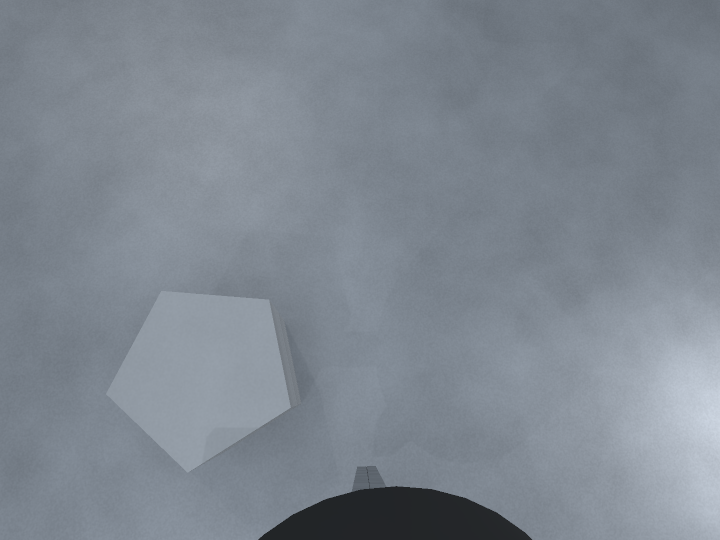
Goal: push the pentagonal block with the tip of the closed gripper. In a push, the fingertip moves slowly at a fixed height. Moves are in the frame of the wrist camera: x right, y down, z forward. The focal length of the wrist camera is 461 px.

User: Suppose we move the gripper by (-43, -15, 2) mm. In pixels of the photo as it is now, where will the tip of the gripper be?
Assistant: (233, 431)

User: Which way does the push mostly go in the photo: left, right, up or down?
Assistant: left

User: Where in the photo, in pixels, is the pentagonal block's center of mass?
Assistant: (221, 373)

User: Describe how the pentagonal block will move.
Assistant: It slides, and turns clockwise by about 15° (seen from above).

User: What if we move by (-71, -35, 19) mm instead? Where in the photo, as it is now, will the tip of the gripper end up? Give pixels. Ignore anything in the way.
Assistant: (170, 359)
